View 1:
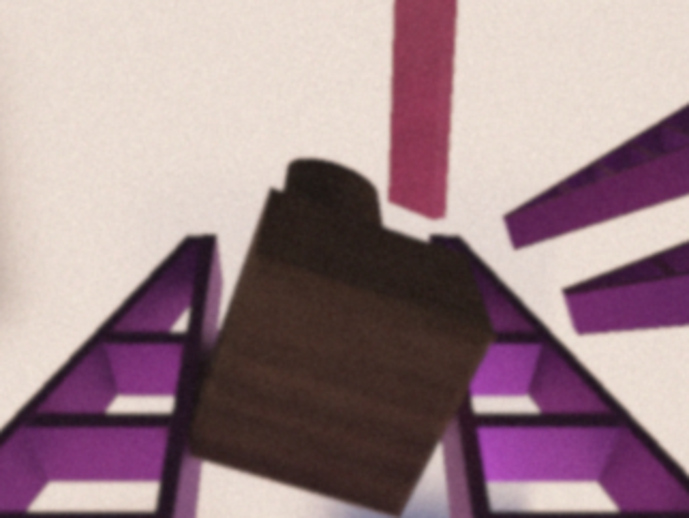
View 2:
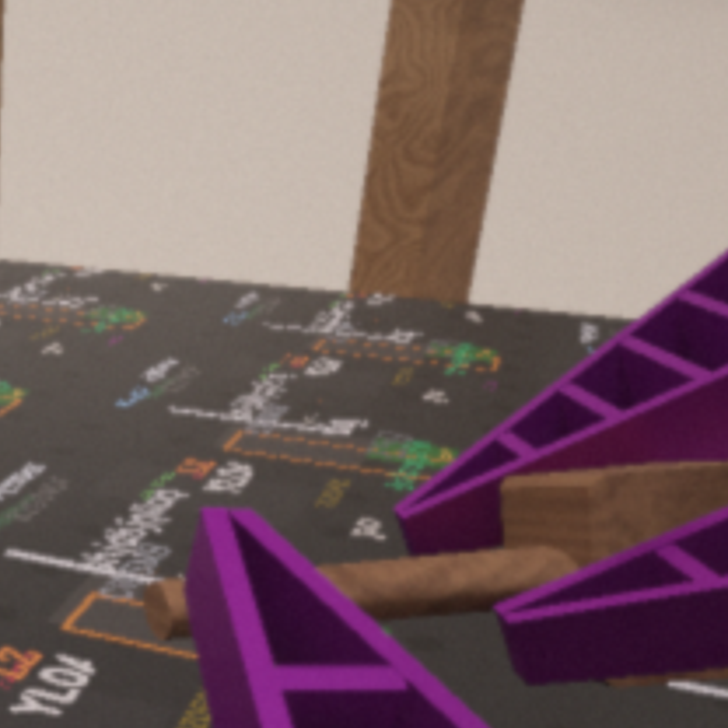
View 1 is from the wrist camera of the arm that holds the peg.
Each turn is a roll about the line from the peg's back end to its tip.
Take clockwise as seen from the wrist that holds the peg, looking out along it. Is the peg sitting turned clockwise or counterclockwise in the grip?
Clockwise
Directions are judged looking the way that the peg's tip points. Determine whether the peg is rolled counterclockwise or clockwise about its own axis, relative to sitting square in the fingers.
Clockwise
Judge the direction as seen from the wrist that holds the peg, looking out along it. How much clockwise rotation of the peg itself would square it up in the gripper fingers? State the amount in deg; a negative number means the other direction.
-20.1
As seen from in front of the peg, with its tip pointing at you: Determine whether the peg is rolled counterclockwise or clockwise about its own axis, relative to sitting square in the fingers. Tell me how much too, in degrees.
Counterclockwise, 20.1 degrees
